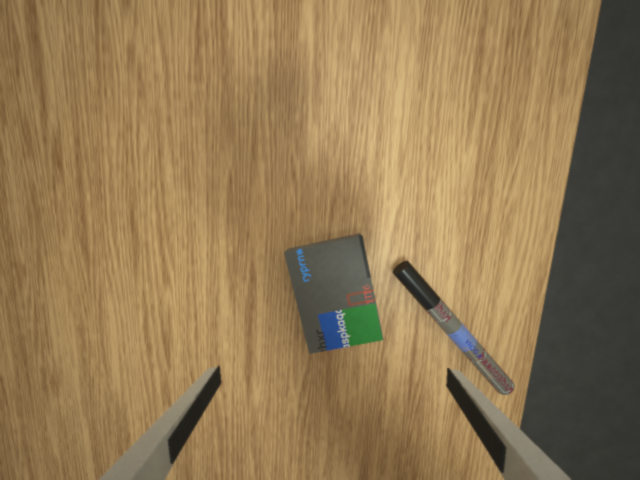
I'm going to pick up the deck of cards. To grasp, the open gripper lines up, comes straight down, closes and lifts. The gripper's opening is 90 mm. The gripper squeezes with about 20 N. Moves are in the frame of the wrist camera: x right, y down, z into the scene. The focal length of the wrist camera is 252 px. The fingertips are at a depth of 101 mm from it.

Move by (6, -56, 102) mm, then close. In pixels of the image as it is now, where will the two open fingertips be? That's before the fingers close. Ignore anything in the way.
(277, 238) and (389, 237)

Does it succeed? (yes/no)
no

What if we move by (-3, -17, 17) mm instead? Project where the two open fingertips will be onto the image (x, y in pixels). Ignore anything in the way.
(228, 319) and (421, 319)

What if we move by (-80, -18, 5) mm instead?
(36, 326) and (246, 327)

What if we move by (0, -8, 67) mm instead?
(260, 309) and (395, 310)

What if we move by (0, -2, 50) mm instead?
(253, 326) and (404, 327)
